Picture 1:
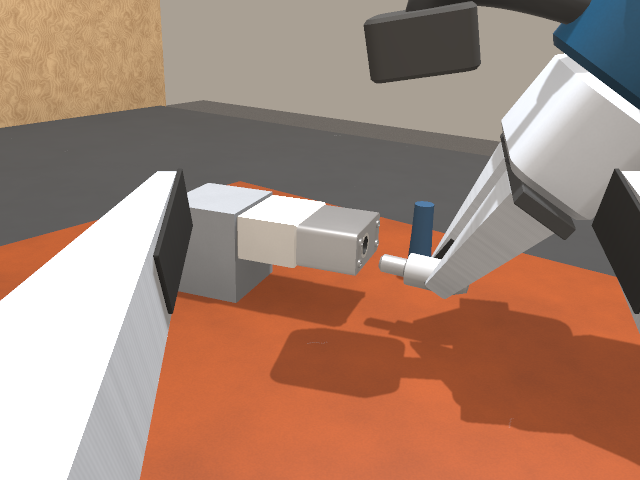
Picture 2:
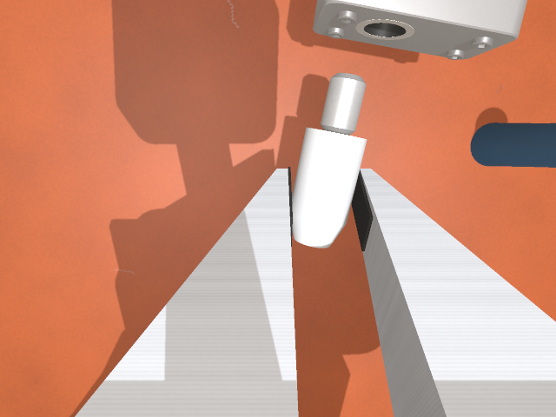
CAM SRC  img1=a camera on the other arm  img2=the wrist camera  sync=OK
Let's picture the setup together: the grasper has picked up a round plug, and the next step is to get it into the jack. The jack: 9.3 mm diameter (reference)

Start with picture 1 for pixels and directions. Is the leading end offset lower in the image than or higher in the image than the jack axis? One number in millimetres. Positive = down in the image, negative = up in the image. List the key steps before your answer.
Leading end at (380, 262), jack at (365, 245)
Gap along the axis ≈ 9.7 mm
Pushed straight in, it lands at (361, 258)
Its miss has a component of 14.0 px down in the image
Scale that way ≈ 2.02 px/mm
Offset = 14.0 / 2.02 = 6.9 mm
Answer: 6.9
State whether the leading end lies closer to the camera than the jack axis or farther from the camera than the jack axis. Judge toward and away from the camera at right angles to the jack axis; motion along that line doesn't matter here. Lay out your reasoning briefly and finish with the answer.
Picture 1: leading end at (380, 262), jack at (365, 245)
Picture 2: leading end at (349, 75), jack at (384, 30)
Let g be the gap along the axis, d the offset away from picture 1's camera, and s the offset downward in picture 1
s ≈ 6.9 mm
In picture 1 it looks 8.8 mm out along the axis: 0.97 g + 0.25 d = 8.8
In picture 2 it looks -6.2 mm across the axis (right is positive): 0.78 d - 0.62 s = -6.2
Solving: g = 9.7 mm, d = -2.5 mm
Answer: Closer
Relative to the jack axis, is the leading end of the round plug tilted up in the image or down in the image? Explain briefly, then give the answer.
Leading end at (380, 262)
20 mm back along its center line: (420, 271)
If it were straight, that would be at (421, 268)
The difference has a component of 2.5 px down in the image
At about 2.09 px/mm, that's 2.5 / 2.09 = 1.2 mm
Its back end leans asin(1.2 / 20) = 3° that way, so its leading end points up in the image
Answer: Up
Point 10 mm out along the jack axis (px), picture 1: (384, 248)
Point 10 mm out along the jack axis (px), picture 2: (375, 76)
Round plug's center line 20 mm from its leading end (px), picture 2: (331, 156)
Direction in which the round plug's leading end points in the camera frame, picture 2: [0.19, -0.96, -0.22]
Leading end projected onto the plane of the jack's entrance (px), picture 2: (357, 33)
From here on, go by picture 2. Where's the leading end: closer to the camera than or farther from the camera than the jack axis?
Farther
